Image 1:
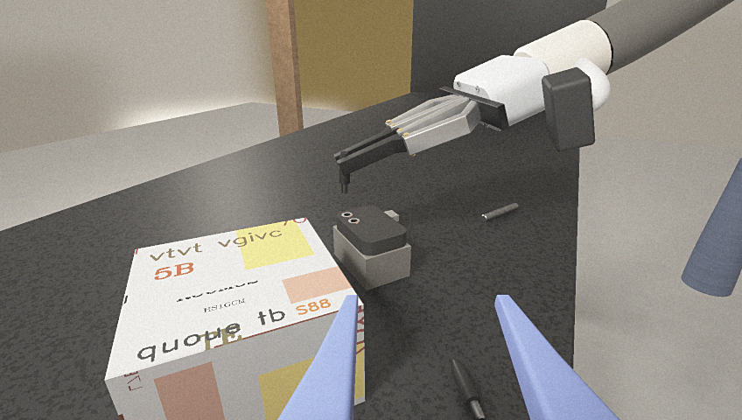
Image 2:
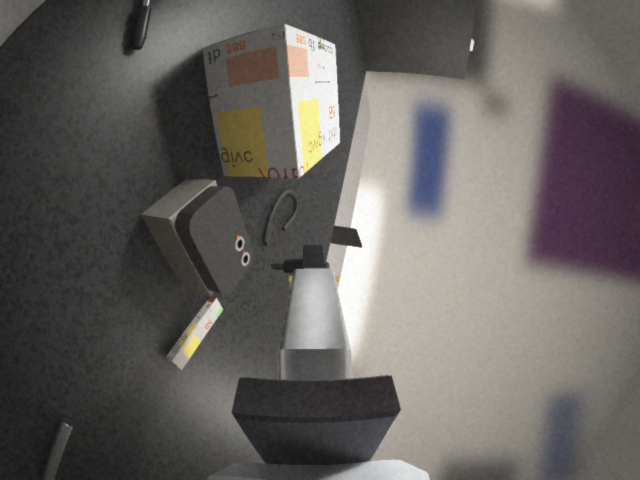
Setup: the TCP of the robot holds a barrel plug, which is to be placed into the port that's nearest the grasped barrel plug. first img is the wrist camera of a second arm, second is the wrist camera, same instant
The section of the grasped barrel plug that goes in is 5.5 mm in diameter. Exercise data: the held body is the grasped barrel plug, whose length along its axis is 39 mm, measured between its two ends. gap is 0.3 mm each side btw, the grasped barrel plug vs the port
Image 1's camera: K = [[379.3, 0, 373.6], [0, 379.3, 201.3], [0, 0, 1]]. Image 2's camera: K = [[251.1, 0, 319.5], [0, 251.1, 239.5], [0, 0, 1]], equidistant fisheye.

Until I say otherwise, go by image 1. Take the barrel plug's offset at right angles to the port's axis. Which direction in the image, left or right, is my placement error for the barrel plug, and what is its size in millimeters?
Left, 1.5 mm
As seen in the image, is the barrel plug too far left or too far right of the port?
Too far left
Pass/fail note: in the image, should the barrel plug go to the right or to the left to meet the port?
To the right
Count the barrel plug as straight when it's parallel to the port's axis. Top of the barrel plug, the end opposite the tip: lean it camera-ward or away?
Away
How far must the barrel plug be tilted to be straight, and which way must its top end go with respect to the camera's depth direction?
10 degrees, top end away from the camera
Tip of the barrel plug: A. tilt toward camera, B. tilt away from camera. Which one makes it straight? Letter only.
A
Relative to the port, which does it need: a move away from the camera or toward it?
toward
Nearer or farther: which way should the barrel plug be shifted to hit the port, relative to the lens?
Nearer
